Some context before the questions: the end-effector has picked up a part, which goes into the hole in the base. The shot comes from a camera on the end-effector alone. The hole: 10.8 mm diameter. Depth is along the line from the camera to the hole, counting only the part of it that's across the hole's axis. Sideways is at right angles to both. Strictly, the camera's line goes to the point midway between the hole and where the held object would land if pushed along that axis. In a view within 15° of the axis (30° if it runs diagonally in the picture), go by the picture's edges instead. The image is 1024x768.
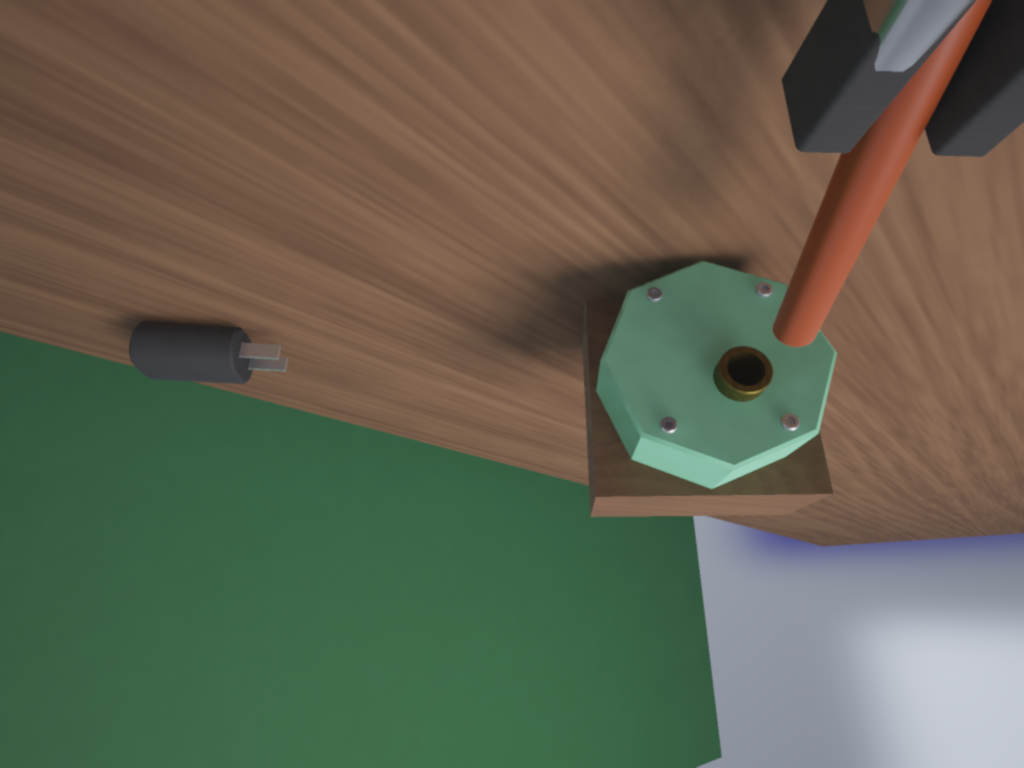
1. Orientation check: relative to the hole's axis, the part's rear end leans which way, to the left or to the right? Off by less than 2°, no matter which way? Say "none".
Left
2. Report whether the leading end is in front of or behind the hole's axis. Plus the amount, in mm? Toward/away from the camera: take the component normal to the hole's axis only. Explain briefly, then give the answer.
Leading end at [792, 333], hole at [746, 368]
Gap along the axis ≈ 18.3 mm
Pushed straight in, it lands at [769, 361]
Its miss has a component of 18.8 px away from the viewer
Scale that way ≈ 3.05 px/mm
Offset = 18.8 / 3.05 = 6.2 mm
Answer: 6.2 mm behind
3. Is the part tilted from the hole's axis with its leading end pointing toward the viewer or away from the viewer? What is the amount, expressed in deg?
3° toward
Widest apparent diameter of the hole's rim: 39 px
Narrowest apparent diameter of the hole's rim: 32 px
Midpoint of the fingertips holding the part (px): [880, 117]
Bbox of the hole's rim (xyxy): [727, 352, 765, 385]
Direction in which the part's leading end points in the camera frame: [0.17, 0.50, 0.85]
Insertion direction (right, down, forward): [0.09, 0.38, 0.92]
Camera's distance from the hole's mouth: 17.7 cm
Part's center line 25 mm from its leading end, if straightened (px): [835, 281]
